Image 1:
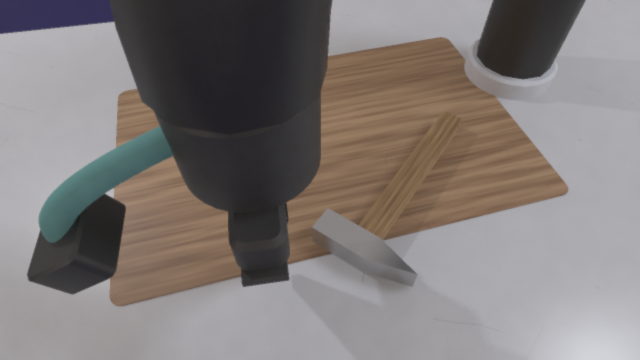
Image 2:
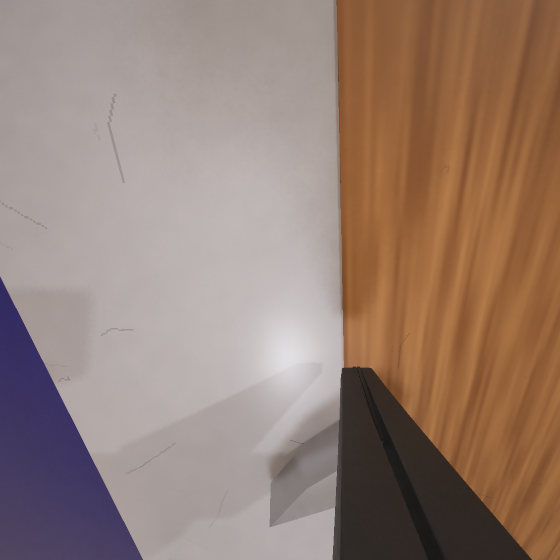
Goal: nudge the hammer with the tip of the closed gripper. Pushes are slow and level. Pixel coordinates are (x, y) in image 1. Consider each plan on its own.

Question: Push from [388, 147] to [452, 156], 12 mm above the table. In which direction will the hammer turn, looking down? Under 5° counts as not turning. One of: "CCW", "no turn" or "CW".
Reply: CW

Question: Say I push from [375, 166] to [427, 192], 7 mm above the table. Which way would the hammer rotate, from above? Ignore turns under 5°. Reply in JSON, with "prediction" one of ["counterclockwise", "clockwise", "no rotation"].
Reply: {"prediction": "clockwise"}

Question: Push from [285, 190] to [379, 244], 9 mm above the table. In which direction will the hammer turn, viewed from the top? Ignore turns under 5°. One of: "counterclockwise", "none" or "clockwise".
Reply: none

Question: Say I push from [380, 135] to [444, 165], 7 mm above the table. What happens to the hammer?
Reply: It slides, and turns clockwise by about 20° (seen from above).

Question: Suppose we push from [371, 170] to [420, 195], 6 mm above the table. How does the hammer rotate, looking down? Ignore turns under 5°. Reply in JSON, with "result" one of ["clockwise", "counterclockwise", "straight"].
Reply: {"result": "clockwise"}

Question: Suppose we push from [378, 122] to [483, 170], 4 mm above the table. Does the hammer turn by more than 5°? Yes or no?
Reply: Yes

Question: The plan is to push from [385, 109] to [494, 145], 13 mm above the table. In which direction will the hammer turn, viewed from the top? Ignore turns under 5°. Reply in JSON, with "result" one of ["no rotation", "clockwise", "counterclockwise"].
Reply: {"result": "clockwise"}
